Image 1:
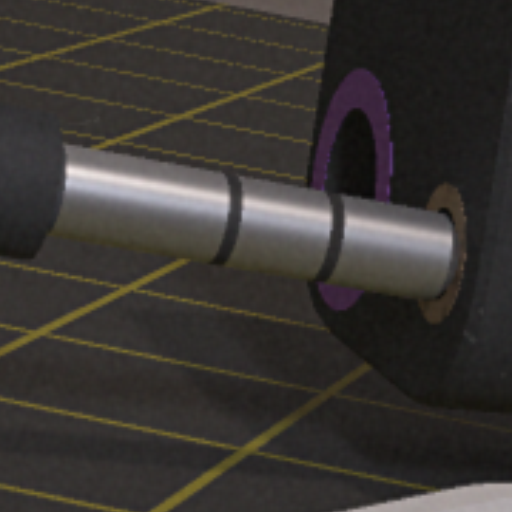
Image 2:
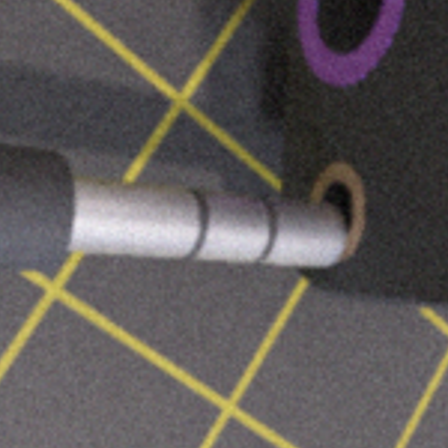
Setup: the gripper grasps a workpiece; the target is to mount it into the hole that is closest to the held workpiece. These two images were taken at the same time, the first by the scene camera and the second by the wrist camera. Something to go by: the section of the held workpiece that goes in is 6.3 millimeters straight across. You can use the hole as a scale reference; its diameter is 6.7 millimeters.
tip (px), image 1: [447, 259]
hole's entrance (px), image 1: [440, 253]
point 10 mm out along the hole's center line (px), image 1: [307, 240]
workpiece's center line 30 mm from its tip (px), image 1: [39, 186]
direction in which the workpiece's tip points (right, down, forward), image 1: [0.91, 0.14, 0.40]
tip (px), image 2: [332, 235]
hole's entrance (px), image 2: [335, 212]
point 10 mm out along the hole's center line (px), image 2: [249, 204]
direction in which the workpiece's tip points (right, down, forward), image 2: [0.71, 0.03, 0.70]
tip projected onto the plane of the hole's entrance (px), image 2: [334, 235]
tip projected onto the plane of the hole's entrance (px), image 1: [451, 260]

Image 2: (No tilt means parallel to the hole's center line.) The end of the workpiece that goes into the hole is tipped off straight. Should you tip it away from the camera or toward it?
toward

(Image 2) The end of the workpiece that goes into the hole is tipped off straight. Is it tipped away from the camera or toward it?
away

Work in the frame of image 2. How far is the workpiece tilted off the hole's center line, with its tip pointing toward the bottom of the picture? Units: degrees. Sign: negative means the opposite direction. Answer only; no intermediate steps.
0.5

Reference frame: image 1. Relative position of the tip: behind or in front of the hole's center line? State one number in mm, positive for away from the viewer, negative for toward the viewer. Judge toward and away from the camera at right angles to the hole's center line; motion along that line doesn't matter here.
-2.3
